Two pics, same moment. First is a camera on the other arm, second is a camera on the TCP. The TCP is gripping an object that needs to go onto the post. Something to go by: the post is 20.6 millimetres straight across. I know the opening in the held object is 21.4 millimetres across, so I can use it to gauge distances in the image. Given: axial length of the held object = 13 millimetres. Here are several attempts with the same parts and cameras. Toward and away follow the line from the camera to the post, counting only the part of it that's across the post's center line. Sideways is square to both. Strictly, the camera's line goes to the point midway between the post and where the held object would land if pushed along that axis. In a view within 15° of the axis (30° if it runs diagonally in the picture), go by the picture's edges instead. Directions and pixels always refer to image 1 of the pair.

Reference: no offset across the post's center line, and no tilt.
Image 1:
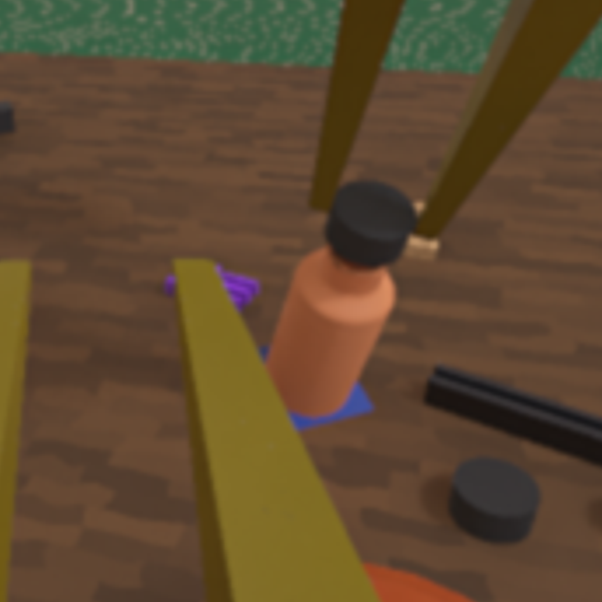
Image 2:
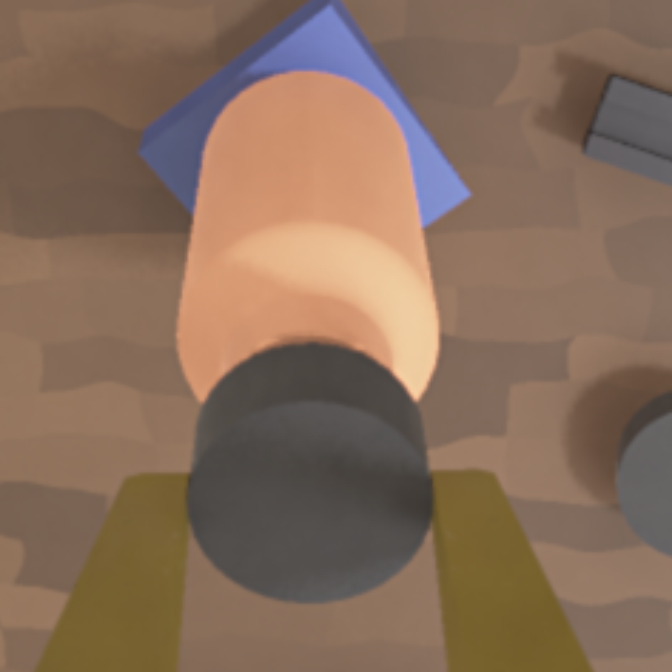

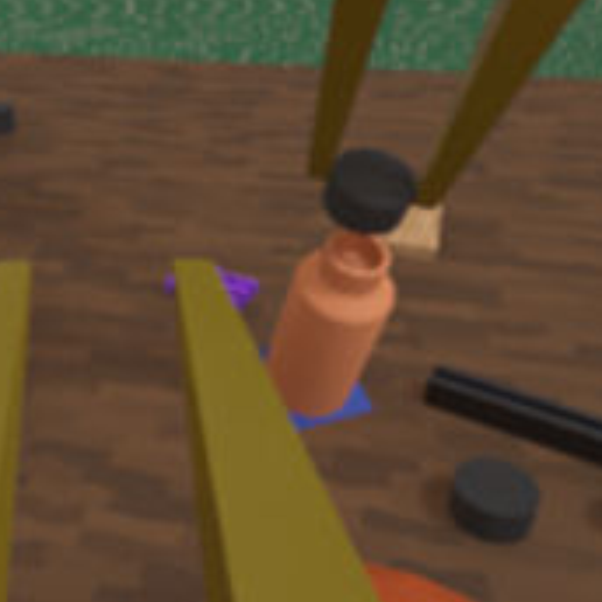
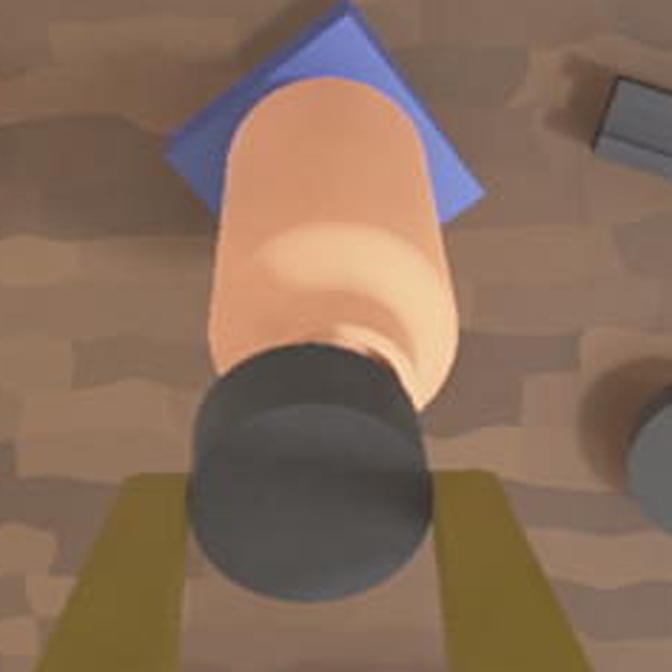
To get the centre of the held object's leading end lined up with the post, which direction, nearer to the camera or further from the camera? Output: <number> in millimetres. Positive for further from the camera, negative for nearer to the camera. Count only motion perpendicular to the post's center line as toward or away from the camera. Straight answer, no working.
-3.5
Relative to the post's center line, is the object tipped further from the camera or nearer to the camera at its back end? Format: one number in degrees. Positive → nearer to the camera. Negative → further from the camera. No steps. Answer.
0.9
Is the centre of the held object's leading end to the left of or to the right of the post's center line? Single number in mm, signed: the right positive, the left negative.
-4.0
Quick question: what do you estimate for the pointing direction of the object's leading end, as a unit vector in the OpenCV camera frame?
[-0.08, 0.64, 0.76]

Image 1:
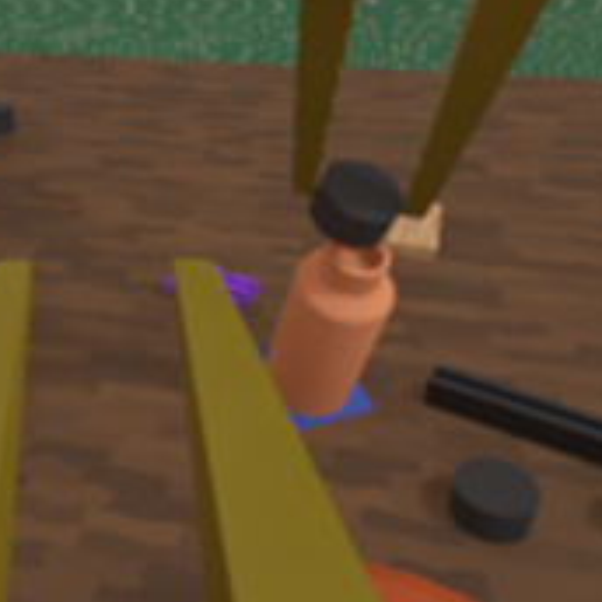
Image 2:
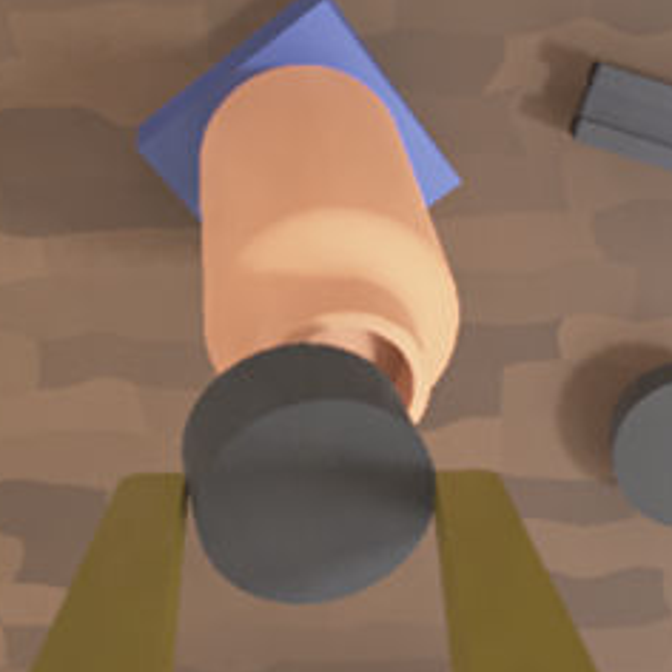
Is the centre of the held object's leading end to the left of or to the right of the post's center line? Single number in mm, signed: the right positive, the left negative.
-6.8
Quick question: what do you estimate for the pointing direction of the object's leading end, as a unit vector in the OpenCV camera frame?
[-0.18, 0.62, 0.76]
